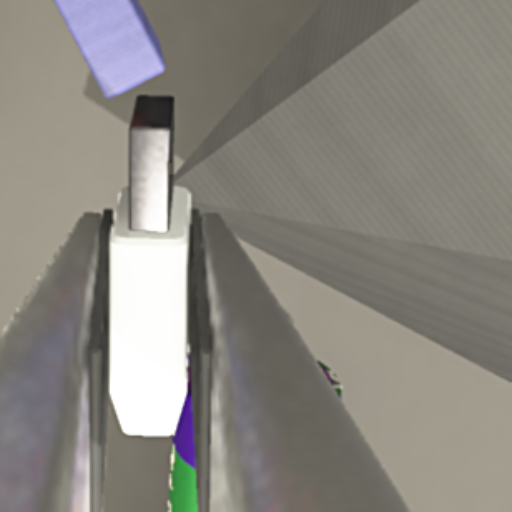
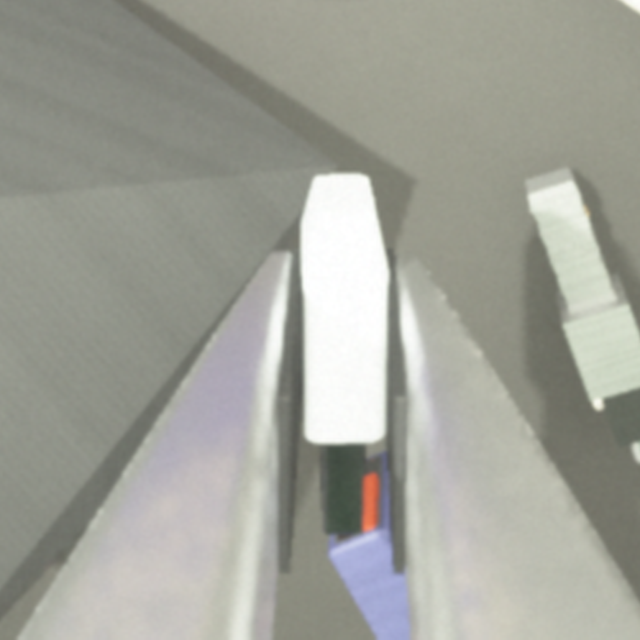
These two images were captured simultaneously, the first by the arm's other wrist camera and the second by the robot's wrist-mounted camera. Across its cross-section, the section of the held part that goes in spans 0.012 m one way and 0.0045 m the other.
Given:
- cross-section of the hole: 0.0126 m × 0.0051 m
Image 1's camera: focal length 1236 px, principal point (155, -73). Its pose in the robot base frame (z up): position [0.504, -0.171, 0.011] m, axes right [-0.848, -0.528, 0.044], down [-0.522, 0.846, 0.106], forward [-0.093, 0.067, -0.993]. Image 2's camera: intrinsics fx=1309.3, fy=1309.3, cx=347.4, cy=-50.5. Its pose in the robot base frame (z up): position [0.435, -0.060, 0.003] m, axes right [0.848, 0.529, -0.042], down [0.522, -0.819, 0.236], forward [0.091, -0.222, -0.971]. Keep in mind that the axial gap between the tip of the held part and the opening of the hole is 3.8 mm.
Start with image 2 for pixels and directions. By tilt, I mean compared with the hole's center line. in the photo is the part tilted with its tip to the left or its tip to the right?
left
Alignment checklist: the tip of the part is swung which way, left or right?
left
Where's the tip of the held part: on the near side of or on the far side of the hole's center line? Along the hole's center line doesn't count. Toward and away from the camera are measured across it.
Near side
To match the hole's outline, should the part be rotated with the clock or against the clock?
with
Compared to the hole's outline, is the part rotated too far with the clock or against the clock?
against
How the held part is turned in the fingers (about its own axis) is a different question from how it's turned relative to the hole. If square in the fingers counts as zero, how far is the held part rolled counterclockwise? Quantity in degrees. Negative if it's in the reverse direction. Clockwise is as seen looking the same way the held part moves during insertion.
3
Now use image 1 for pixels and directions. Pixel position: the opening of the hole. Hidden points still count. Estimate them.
(135, 71)
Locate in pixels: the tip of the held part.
(152, 110)
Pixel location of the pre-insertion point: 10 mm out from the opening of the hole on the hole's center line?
(173, 144)
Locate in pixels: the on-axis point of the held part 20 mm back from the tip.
(151, 276)
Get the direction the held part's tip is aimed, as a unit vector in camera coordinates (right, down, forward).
[0.01, -0.99, -0.17]
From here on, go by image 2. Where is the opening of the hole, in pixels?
(359, 498)
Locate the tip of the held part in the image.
(341, 503)
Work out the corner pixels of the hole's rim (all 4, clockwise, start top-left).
(342, 473), (379, 457), (377, 526), (337, 542)
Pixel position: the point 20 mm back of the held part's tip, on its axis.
(342, 337)
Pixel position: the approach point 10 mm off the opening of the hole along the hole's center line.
(320, 430)
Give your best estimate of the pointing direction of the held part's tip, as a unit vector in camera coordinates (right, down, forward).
[-0.01, 0.99, 0.17]
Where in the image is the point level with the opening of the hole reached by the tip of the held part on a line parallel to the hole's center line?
(356, 530)
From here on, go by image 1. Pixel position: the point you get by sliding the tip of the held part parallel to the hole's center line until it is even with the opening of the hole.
(137, 81)
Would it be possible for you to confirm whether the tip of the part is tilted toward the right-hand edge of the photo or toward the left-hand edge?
It is tilted toward the right-hand edge.
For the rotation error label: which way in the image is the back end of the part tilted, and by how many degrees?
Left, 27°
